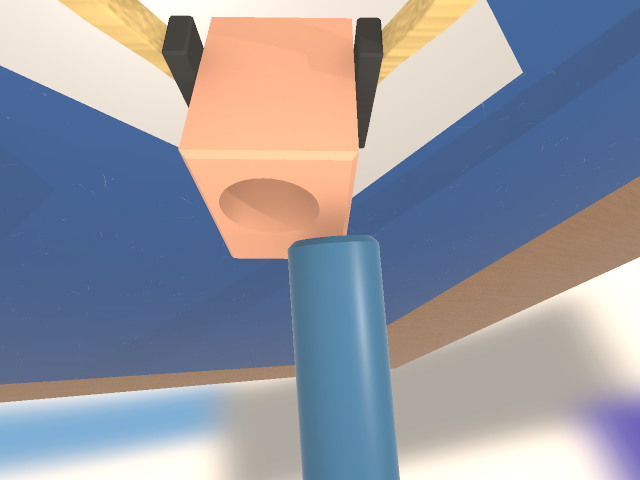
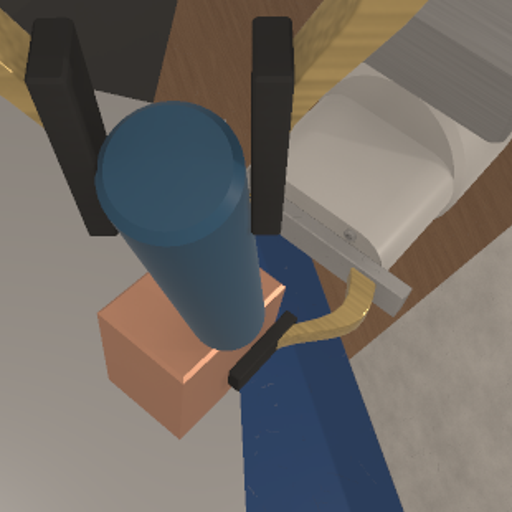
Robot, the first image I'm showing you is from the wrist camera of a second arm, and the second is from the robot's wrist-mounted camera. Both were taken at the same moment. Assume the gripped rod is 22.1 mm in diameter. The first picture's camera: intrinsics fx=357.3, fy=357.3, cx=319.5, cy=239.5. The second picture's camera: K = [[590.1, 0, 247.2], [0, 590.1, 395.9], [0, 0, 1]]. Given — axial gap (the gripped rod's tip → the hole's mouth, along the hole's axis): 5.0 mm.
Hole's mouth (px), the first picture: (269,208)
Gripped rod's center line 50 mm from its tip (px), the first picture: (349,455)
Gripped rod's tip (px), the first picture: (332,239)
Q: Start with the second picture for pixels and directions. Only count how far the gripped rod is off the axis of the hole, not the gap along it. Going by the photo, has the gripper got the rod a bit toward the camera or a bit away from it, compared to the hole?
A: A bit toward the camera, 13 mm.
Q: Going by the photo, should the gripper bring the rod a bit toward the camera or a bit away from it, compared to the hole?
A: A bit away from the camera, 13 mm.
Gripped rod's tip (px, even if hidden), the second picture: (227,314)
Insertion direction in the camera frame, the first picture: [0.01, -0.89, 0.47]
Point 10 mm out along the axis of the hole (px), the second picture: (203,263)
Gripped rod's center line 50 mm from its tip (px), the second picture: (204,257)
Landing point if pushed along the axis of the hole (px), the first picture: (332,222)
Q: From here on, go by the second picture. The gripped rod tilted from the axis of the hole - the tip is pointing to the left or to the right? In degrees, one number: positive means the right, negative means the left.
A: 9
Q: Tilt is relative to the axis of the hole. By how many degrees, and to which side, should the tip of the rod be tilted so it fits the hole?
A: 9° to the left
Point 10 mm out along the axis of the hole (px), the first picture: (266,247)
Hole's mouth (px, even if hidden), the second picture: (201,283)
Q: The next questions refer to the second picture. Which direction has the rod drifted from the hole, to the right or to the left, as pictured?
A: It has drifted to the right.
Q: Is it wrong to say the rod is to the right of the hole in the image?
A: No
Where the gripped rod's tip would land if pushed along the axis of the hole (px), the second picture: (225,323)
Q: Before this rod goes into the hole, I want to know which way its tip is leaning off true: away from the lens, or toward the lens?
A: Away from the lens
